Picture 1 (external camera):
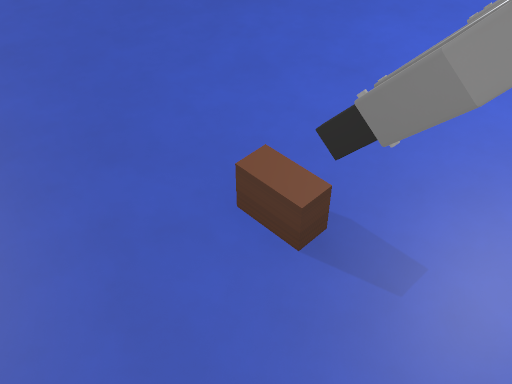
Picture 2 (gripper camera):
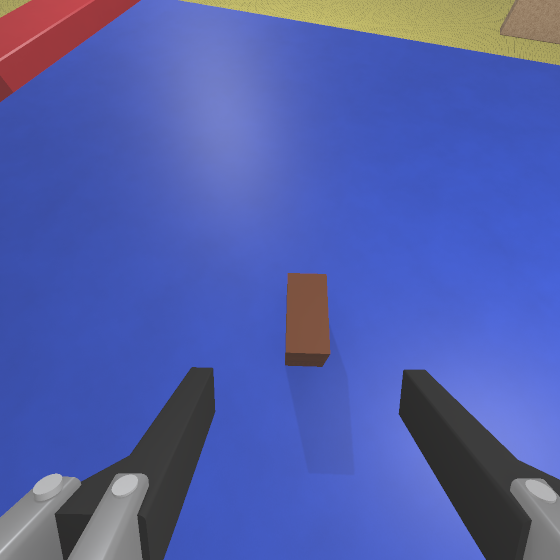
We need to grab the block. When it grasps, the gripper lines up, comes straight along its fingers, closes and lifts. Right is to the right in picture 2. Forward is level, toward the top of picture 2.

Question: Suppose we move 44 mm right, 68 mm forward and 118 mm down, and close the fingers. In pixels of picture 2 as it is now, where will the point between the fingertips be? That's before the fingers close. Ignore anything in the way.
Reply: (344, 324)

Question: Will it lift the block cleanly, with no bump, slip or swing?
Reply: No.

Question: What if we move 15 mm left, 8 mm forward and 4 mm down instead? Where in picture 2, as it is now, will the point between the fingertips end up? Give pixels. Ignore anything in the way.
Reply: (267, 372)

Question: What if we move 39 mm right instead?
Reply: (411, 390)

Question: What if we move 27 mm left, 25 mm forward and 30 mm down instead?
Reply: (247, 347)

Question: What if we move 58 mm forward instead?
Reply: (301, 260)
